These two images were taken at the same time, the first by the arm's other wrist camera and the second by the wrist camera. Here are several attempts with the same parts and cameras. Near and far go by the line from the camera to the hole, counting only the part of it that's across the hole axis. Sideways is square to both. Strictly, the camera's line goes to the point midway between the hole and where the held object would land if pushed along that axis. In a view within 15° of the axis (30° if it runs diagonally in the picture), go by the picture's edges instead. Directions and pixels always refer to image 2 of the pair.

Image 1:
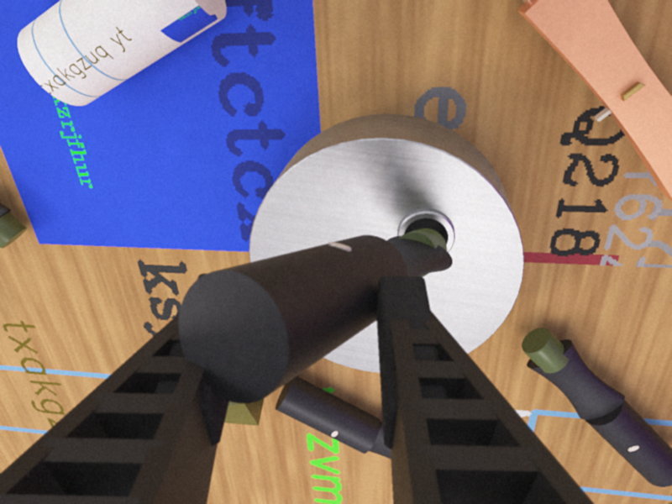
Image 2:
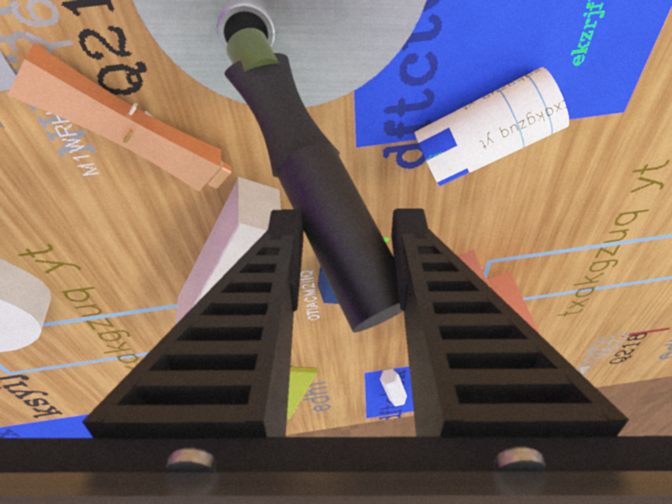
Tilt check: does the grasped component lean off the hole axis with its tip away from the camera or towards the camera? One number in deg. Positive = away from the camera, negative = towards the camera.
-18
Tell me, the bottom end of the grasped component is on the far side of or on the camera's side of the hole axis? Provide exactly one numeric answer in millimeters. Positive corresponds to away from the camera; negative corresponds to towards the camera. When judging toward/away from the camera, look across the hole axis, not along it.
0
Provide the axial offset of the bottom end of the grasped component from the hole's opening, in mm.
6 mm

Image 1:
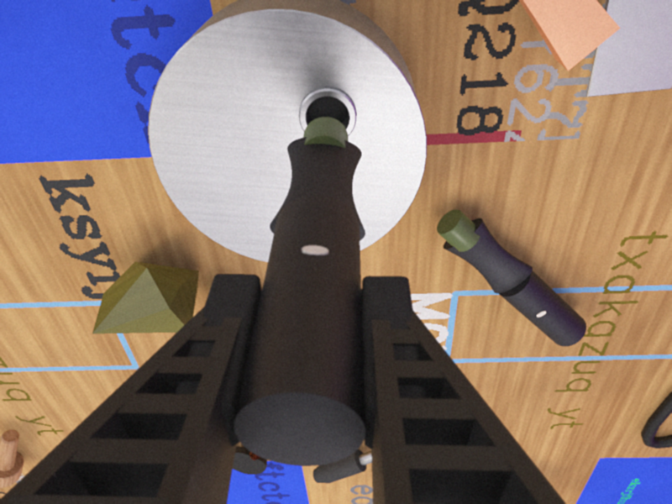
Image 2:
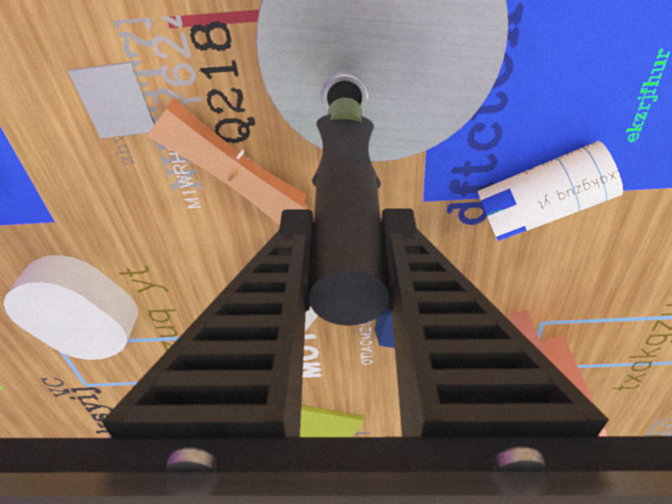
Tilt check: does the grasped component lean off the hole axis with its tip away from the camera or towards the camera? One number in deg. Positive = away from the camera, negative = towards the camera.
0
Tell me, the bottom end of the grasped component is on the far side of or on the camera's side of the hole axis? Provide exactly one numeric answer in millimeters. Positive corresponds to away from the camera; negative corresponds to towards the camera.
0
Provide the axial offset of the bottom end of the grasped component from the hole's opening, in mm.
11 mm

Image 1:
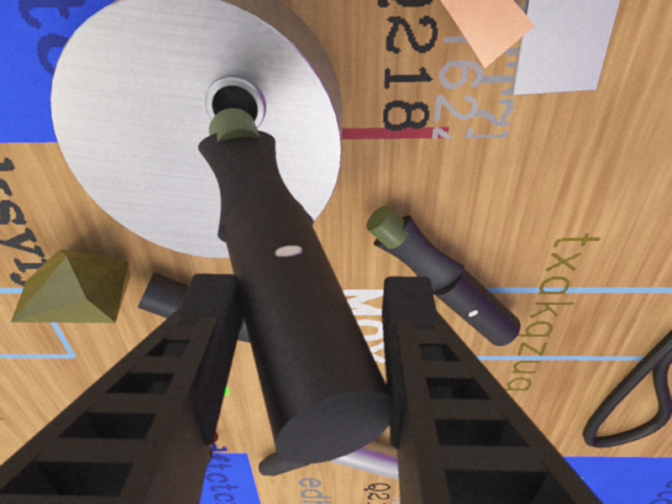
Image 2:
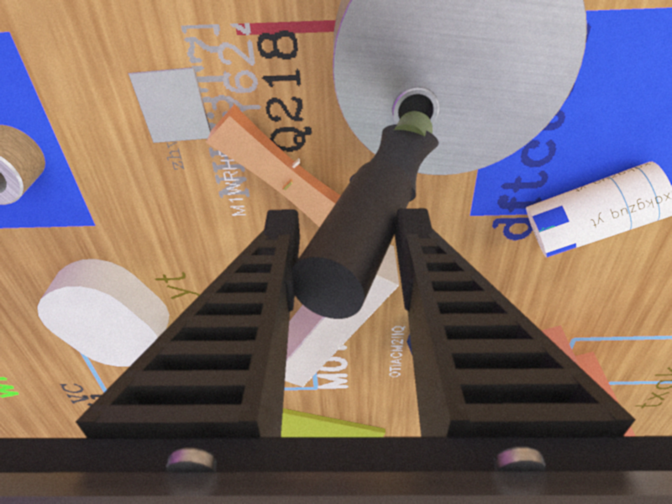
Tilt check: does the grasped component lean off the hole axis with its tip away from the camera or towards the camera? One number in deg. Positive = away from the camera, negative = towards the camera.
9
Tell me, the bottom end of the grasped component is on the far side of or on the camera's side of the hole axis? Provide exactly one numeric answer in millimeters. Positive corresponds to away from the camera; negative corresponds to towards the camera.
-1
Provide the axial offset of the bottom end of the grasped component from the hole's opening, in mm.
11 mm

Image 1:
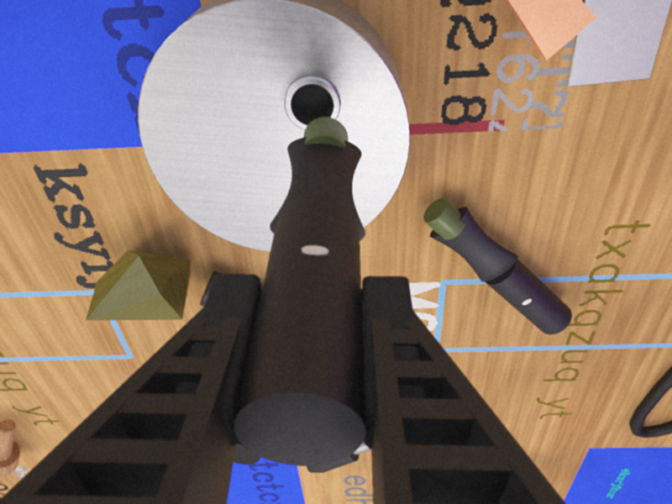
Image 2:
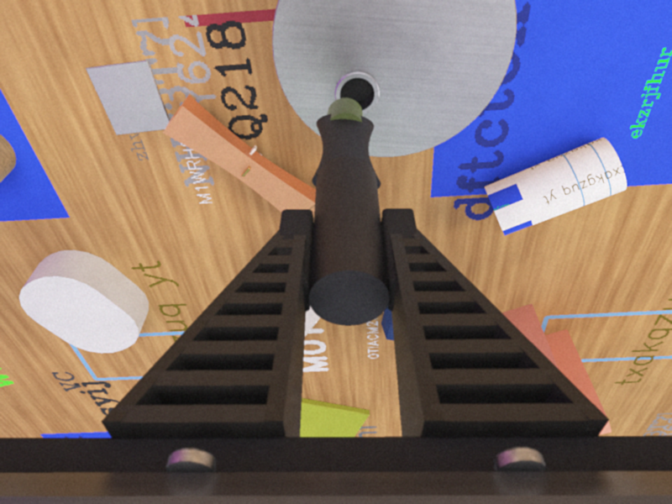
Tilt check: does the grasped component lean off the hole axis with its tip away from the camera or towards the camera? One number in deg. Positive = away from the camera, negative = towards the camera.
0
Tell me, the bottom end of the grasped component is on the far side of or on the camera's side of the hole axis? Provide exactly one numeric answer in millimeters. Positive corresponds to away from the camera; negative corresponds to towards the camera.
-1
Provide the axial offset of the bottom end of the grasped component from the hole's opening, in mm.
16 mm

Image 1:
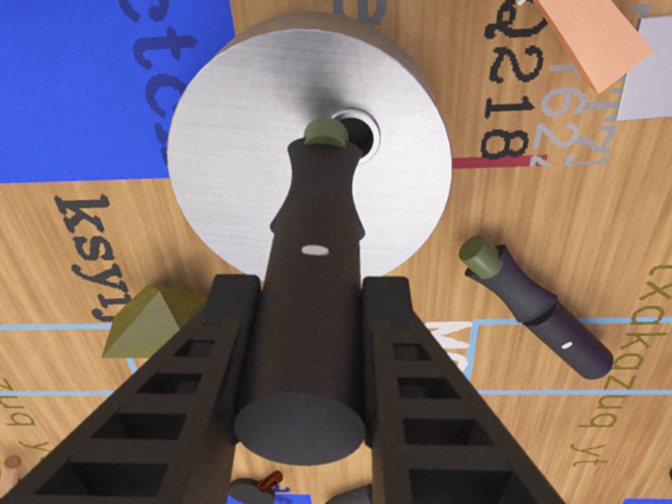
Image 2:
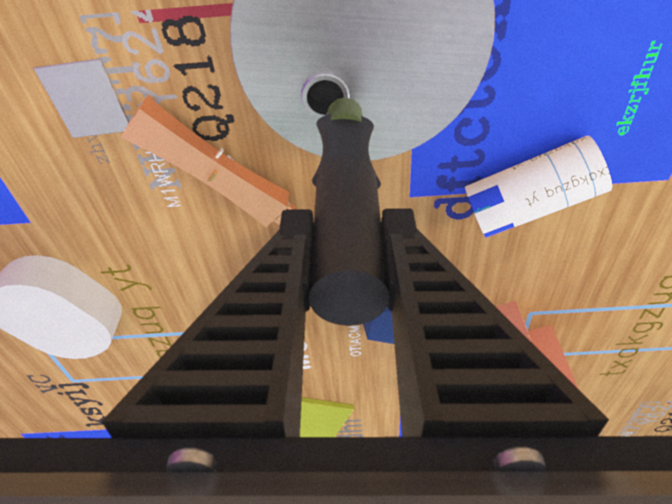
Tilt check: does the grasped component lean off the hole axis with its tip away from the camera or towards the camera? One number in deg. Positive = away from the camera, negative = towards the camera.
3
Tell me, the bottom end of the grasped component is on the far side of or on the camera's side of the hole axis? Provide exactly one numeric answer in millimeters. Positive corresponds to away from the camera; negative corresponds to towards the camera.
3
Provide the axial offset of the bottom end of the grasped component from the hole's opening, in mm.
5 mm
